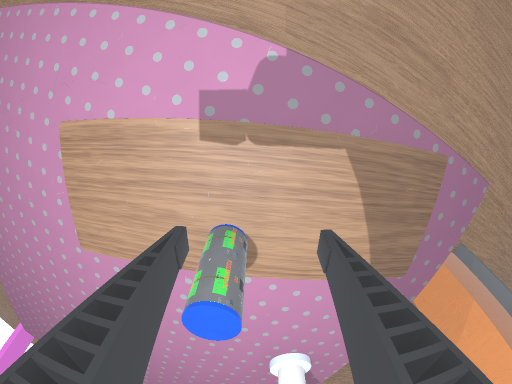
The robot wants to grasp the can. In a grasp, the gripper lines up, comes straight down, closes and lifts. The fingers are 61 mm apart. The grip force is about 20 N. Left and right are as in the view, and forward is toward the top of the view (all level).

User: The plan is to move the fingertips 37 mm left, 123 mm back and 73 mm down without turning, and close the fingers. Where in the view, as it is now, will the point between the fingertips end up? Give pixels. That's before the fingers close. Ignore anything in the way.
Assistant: (218, 301)

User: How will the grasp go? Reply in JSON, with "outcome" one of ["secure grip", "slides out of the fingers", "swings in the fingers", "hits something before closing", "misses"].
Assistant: {"outcome": "secure grip"}

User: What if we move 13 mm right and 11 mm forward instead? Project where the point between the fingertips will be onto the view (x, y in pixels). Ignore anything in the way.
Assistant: (281, 221)

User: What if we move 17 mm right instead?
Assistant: (291, 241)

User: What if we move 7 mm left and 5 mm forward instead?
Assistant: (236, 231)

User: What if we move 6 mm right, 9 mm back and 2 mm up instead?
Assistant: (265, 258)
